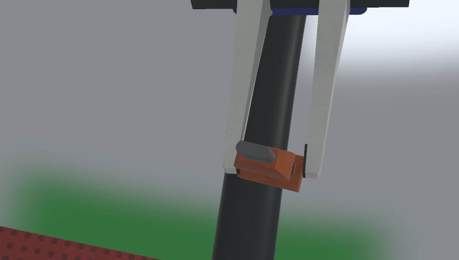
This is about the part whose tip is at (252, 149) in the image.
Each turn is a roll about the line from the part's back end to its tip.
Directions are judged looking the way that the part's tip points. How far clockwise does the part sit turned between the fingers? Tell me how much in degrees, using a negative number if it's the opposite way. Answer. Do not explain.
-10
